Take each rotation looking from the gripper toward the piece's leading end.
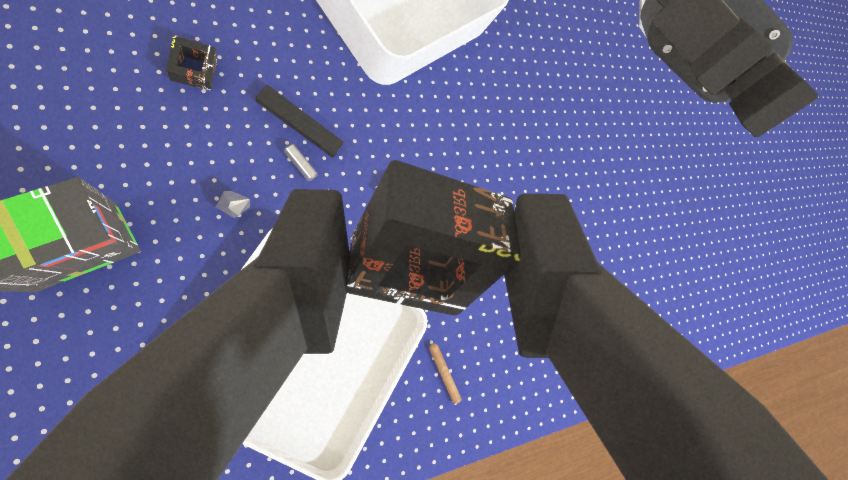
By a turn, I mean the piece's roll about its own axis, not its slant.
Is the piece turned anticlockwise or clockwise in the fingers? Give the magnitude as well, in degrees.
24° clockwise
